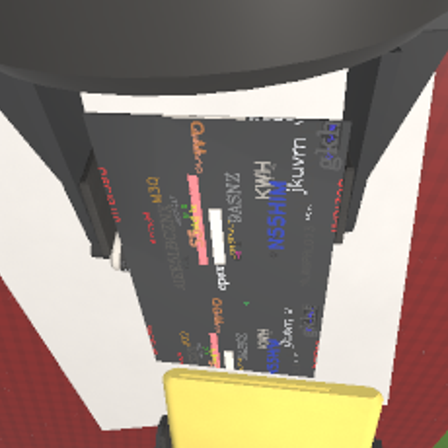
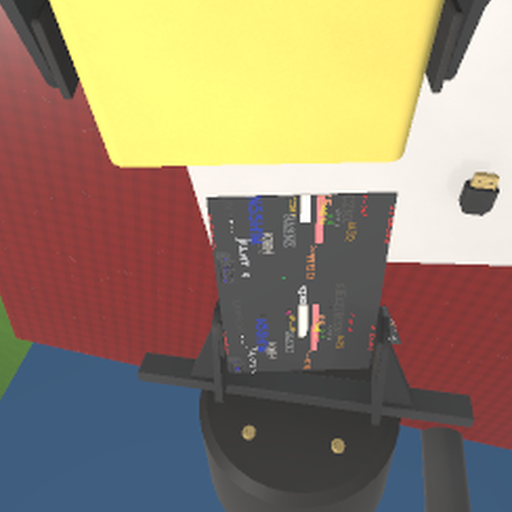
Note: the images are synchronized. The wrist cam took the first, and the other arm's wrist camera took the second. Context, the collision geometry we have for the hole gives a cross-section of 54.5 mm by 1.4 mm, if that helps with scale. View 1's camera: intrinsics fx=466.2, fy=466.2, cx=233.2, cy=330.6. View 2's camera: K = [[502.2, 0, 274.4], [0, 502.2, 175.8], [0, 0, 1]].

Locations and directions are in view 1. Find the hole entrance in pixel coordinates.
[253, 382]
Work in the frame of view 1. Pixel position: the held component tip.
[233, 368]
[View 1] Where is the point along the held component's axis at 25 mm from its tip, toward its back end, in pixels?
[229, 320]
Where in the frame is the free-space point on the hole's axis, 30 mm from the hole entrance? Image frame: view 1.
[254, 314]
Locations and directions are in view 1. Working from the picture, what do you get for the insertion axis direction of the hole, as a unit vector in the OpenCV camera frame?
[0.01, 0.79, 0.61]
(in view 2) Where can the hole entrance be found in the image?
[278, 158]
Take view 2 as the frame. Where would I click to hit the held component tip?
[301, 194]
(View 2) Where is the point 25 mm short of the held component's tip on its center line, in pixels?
[300, 257]
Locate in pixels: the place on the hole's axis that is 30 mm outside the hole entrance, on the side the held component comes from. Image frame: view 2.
[279, 222]
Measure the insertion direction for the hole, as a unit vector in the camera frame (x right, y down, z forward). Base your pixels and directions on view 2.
[-0.01, -0.65, -0.76]
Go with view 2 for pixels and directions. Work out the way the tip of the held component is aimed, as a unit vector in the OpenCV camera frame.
[-0.02, -0.80, -0.59]
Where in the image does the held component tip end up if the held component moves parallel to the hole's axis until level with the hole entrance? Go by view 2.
[302, 171]
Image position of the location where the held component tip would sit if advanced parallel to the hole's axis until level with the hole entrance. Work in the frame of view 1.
[233, 390]
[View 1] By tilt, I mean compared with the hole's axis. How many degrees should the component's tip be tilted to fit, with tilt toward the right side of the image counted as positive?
-2°
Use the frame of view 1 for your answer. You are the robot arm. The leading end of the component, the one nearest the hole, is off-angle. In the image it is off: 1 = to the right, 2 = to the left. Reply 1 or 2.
1
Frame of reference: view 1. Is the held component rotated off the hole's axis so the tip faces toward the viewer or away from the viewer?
away
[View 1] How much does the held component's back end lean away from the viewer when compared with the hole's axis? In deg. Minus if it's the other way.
-13
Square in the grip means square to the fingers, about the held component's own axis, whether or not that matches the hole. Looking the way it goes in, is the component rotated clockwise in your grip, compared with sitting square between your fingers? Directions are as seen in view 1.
Yes
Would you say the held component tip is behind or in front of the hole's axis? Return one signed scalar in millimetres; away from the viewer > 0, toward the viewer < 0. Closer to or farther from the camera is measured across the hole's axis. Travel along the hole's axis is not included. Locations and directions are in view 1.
-4
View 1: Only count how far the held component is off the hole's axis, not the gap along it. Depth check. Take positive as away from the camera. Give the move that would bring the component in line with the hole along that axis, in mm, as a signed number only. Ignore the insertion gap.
+4
